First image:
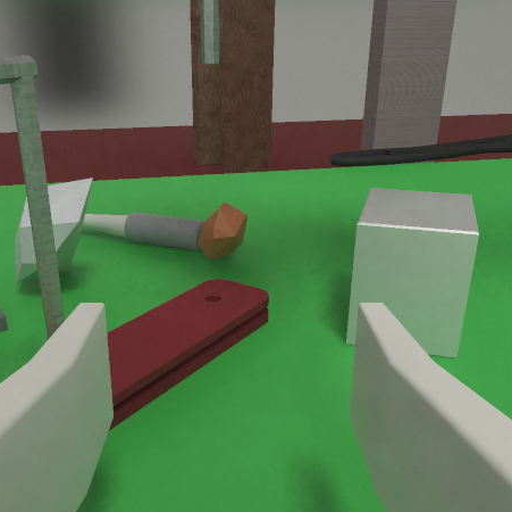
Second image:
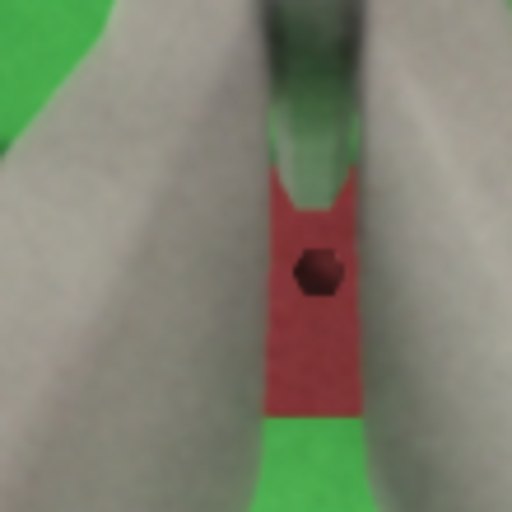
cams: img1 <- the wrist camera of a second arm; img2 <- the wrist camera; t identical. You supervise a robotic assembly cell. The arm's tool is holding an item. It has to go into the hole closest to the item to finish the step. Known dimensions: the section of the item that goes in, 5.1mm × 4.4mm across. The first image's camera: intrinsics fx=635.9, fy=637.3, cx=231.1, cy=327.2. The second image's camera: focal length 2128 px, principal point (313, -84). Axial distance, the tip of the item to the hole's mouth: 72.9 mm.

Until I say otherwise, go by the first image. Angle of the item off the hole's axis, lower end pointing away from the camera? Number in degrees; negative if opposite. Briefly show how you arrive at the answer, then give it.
If it were straight, the item would be seen about 86° from end-on
It's seen about 86° from end-on
Its top leans 86 - 86 = 0°
Final answer: 0
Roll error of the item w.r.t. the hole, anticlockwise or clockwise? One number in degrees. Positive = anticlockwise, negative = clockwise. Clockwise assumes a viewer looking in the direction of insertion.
0
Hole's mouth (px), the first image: (213, 298)
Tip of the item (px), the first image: (210, 64)
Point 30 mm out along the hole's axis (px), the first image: (211, 211)
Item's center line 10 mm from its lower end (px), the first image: (209, 24)
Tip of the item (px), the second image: (313, 178)
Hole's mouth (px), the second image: (318, 272)
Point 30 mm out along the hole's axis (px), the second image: (319, 239)
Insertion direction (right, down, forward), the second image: [0.00, 0.26, 0.96]
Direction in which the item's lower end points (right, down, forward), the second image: [0.00, 0.26, 0.96]
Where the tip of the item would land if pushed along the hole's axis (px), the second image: (313, 278)
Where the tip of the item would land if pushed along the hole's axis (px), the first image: (213, 299)
